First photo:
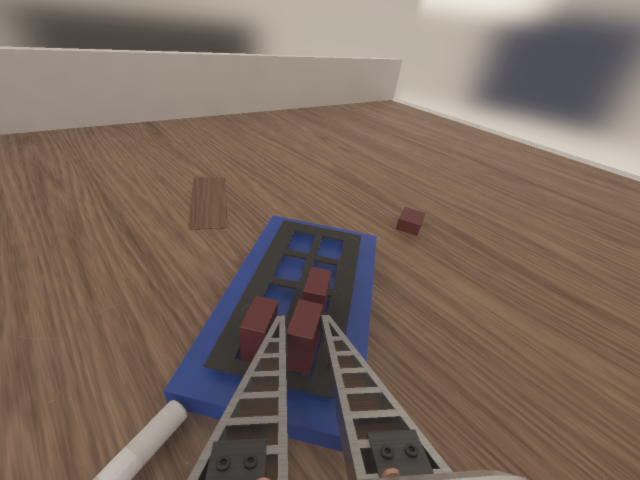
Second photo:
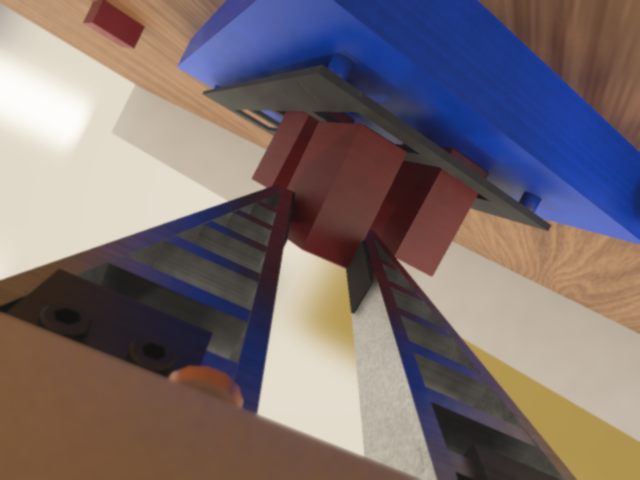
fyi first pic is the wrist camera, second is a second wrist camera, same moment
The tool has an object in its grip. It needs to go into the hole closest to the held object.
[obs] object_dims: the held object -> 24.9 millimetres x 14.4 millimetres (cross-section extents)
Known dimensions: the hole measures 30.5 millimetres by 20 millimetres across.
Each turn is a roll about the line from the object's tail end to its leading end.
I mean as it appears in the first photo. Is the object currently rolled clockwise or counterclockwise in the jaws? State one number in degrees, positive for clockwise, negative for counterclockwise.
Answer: 18
